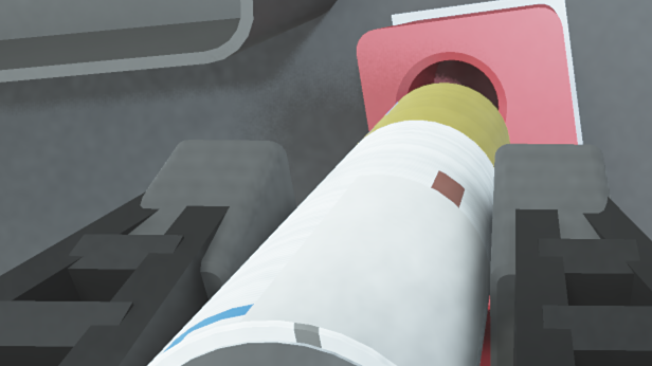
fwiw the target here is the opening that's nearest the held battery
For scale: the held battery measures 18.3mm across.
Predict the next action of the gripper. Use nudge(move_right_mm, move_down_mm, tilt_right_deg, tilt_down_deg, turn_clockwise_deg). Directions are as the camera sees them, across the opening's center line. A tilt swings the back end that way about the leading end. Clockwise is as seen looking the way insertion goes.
nudge(-6.9, 4.1, 0, -3, 0)
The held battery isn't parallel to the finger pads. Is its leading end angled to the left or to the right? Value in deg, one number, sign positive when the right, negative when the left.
2
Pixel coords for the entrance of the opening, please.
(451, 107)
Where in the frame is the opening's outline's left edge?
(404, 107)
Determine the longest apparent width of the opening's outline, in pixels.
95 px
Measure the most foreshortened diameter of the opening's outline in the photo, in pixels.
92 px
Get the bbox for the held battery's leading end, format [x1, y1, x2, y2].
[381, 82, 510, 207]
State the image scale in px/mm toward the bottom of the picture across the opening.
4.4
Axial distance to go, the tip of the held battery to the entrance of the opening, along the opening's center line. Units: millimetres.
Hard to tell from nearly end-on: roughly 53 to 69 mm. A look from the side would settle it.
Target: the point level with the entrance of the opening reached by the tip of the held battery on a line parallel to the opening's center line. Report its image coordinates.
(481, 89)
